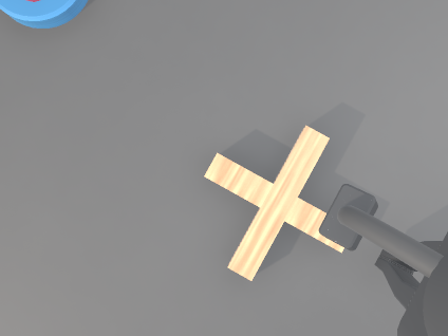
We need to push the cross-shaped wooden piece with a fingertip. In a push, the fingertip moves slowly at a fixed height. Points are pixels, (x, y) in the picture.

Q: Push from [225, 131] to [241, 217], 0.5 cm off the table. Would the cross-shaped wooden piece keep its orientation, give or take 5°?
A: No
